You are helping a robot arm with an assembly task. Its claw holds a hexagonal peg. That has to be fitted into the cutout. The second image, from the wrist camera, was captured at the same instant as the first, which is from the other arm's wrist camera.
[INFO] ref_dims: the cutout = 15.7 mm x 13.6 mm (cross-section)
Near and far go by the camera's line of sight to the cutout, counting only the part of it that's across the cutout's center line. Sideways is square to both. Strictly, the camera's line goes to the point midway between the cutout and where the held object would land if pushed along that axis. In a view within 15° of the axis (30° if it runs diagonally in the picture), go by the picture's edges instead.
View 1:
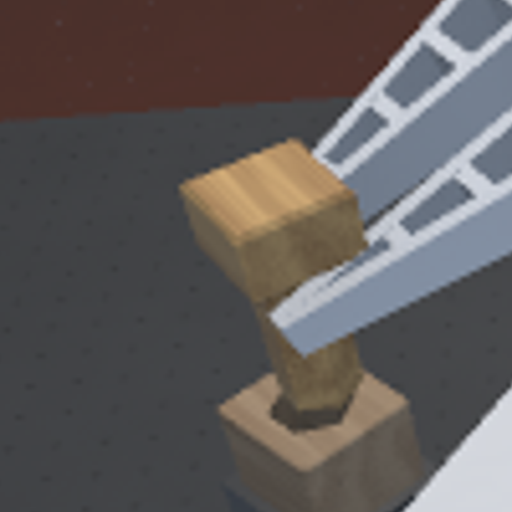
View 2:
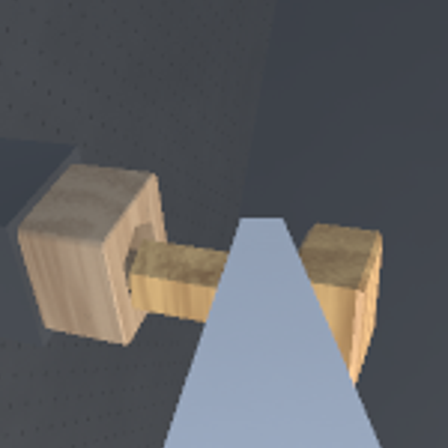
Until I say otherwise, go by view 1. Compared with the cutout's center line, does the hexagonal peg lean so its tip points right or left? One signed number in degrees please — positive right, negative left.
0
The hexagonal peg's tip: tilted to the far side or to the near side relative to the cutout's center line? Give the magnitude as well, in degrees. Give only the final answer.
0 degrees
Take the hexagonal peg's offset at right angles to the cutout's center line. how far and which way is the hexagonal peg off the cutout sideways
2.5 mm right
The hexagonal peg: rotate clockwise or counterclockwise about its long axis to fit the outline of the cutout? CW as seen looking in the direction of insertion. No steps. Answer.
counterclockwise
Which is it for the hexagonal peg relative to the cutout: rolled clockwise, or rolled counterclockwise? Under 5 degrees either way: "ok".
clockwise
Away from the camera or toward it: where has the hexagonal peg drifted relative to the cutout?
Away from it
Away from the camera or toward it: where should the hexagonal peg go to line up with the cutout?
Toward it
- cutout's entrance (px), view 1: (312,404)
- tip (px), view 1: (322,384)
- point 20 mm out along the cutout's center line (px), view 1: (286,315)
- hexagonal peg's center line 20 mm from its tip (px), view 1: (296,294)
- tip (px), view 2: (145,274)
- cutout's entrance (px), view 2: (141,259)
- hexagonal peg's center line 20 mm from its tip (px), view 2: (247,291)
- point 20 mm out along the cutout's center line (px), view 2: (241,275)
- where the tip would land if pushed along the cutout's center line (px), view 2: (135,272)
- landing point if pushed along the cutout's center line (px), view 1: (324,393)
